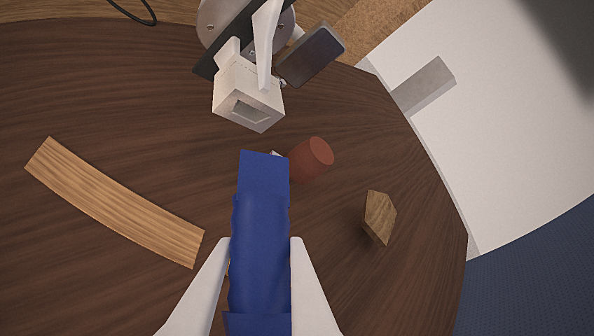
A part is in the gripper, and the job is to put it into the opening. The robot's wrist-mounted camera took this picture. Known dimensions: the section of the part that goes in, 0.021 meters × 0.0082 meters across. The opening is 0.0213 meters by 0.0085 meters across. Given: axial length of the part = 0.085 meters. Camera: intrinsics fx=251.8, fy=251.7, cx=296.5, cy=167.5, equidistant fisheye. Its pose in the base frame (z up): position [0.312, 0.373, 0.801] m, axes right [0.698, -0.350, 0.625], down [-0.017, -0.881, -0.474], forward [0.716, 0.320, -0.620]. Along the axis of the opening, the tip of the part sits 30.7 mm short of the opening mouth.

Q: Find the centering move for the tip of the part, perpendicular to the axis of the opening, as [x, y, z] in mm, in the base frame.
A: [-0.2, 0.2, -6.8]
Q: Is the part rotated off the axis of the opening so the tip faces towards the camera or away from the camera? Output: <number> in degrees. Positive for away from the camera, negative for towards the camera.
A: 1
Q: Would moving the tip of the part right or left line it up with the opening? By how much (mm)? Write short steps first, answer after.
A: Tip at x=262, y=158, opening at x=249, y=113
Gap along the axis ≈ 30.7 mm
Pushed straight in, it lands at x=257, y=105
Its miss has a component of 8.1 px right
Scale that way ≈ 1.98 px/mm
Offset = 8.1 / 1.98 = 4.1 mm
Final answer: left, 4.1 mm
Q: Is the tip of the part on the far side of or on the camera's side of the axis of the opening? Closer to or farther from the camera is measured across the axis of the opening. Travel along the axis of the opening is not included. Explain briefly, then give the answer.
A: Tip at x=262, y=158, opening at x=249, y=113
Gap along the axis ≈ 30.7 mm
Pushed straight in, it lands at x=257, y=105
Its miss has a component of 7.2 px towards the camera
Scale that way ≈ 1.32 px/mm
Offset = 7.2 / 1.32 = 5.5 mm
Final answer: camera's side
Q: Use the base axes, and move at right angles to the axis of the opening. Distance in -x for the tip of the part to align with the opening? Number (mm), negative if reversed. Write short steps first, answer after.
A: Move right ≈ -4.1 mm, along [0.80, -0.20, 0.57]
Move away from the camera ≈ 5.4 mm, along [0.56, -0.12, -0.82]
x: -4.1 × 0.8 + 5.4 × 0.56 = -0.3 mm
Final answer: 0.3
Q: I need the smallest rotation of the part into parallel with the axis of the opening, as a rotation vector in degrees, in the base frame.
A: [-3, 1, 7]
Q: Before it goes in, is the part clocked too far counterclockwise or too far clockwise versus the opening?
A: counterclockwise
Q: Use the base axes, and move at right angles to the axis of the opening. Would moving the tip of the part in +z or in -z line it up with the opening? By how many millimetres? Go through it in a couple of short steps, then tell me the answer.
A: Move right ≈ -4.1 mm, along [0.80, -0.20, 0.57]
Move away from the camera ≈ 5.4 mm, along [0.56, -0.12, -0.82]
z: -4.1 × 0.57 + 5.4 × -0.82 = -6.8 mm
Final answer: -z, 6.8 mm
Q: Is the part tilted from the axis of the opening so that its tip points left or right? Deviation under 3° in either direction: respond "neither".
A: right
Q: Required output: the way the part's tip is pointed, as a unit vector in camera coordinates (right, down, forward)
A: [-0.04, -0.87, 0.50]
